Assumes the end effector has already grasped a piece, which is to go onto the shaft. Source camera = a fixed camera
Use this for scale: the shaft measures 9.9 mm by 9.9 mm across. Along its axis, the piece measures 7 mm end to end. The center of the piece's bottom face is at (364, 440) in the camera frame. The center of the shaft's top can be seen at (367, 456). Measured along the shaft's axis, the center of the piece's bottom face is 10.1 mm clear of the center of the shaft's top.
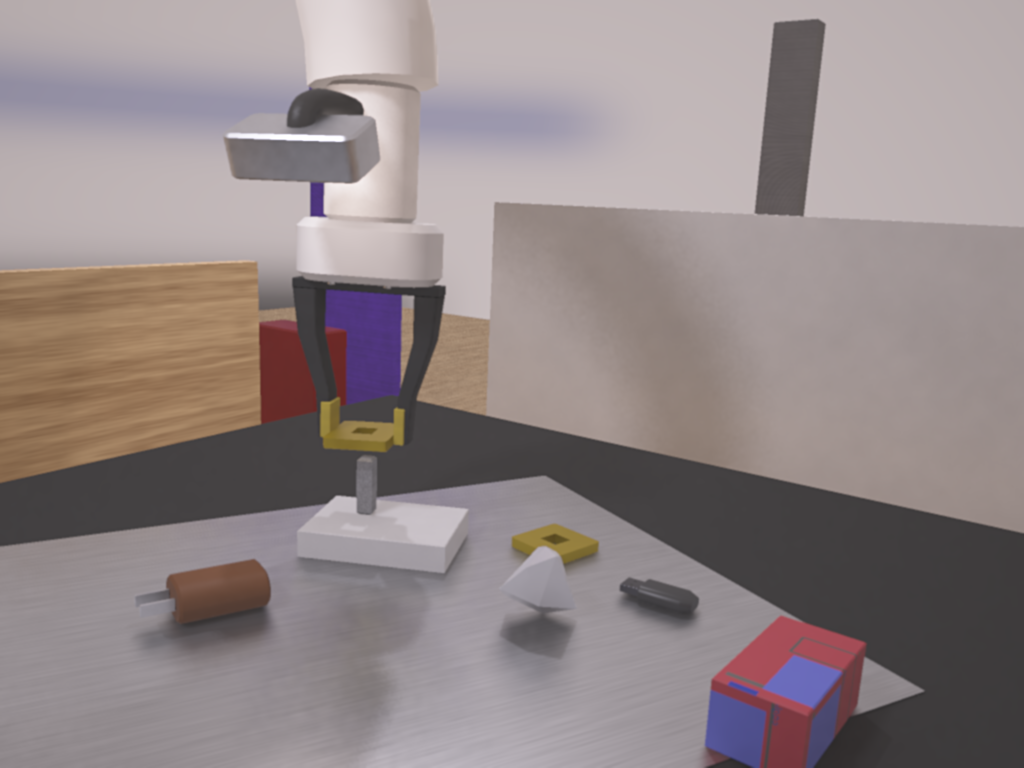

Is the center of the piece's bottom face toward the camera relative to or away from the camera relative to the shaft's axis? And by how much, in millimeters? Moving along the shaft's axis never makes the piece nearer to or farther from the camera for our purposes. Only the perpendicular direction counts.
1.5 mm away
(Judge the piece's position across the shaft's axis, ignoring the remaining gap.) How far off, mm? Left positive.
1.3 mm
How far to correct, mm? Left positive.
-1.3 mm
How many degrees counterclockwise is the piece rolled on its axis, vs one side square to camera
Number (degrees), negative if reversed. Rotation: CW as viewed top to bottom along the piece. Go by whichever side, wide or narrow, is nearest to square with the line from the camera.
-19
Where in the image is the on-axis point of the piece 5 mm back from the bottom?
(364, 433)
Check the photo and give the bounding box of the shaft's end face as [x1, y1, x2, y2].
[360, 455, 373, 458]
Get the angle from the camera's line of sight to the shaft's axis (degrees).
73
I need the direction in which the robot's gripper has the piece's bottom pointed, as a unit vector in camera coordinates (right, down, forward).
[-0.01, 0.97, 0.24]
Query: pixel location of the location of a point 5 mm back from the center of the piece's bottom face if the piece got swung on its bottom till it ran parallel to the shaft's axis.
(365, 433)
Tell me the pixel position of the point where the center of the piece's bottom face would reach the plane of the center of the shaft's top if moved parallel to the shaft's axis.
(364, 456)
